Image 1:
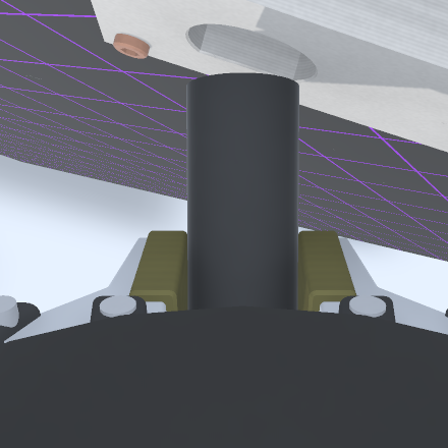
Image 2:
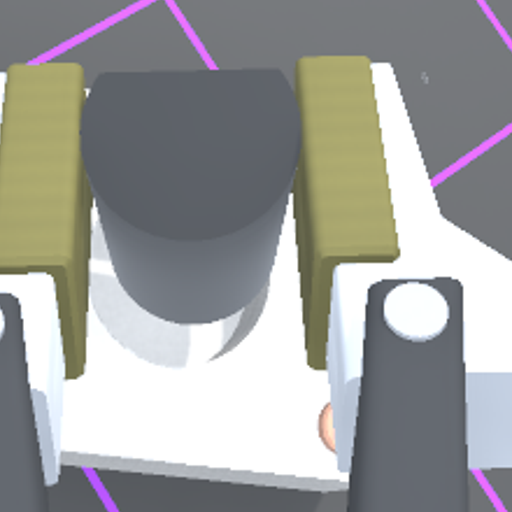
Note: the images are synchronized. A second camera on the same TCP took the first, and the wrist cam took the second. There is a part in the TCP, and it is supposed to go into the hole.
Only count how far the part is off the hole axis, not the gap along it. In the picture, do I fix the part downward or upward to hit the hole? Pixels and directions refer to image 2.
Fix it downward in the picture.
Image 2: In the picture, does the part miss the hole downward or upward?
It misses upward in the picture.
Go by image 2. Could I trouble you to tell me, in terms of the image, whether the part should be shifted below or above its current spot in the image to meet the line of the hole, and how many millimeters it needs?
Below, 2.3 mm
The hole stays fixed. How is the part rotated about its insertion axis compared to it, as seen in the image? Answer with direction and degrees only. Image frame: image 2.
counterclockwise 7 degrees
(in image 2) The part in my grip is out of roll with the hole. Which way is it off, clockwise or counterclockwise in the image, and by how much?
Counterclockwise, by 7°.
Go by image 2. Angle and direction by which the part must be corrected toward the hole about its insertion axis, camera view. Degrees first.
7° clockwise
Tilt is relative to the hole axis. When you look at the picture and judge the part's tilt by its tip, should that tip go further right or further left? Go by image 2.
The tip should go further left.
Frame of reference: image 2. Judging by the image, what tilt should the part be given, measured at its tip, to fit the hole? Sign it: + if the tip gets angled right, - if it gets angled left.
-16°
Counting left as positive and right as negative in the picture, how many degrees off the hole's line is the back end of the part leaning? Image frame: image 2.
16°
